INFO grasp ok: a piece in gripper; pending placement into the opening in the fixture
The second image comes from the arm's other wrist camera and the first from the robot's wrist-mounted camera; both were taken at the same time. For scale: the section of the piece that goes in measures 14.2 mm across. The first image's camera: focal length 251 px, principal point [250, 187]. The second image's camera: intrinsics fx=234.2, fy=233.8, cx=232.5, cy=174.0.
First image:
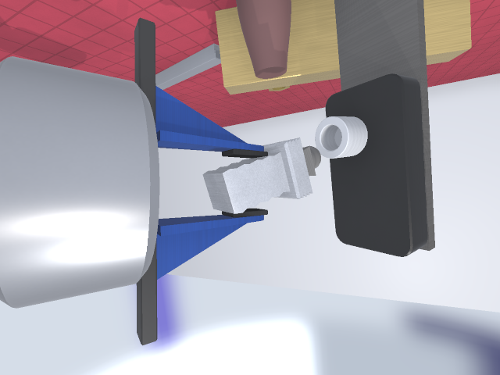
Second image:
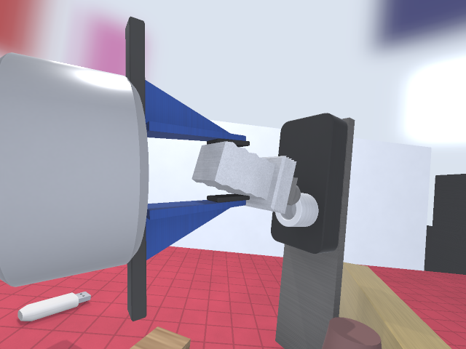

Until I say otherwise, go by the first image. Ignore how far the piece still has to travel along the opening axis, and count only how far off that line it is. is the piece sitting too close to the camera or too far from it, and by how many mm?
too far from the camera, 8.4 mm
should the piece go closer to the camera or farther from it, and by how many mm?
closer to the camera, 8.4 mm
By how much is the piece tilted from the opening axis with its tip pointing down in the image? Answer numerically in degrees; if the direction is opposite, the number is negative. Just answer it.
-11
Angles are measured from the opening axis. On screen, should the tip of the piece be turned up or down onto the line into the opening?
down
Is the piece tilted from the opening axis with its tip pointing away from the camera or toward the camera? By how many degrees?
toward, 1 degree
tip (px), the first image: [313, 156]
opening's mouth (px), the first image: [330, 137]
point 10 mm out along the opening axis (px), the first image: [318, 138]
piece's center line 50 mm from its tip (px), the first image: [246, 181]
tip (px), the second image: [292, 195]
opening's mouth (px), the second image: [287, 208]
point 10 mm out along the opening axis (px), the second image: [277, 208]
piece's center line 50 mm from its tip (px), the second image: [233, 171]
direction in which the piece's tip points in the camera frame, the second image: [0.77, 0.30, 0.56]
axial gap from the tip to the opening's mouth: 5.9 mm
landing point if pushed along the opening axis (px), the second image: [298, 196]
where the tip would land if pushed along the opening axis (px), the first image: [319, 155]
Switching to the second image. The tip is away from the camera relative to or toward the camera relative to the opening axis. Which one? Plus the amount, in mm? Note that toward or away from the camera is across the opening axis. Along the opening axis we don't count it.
toward, 9.4 mm
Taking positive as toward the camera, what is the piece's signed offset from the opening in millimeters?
+9.4 mm
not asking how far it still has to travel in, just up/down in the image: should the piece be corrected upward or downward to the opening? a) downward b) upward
a
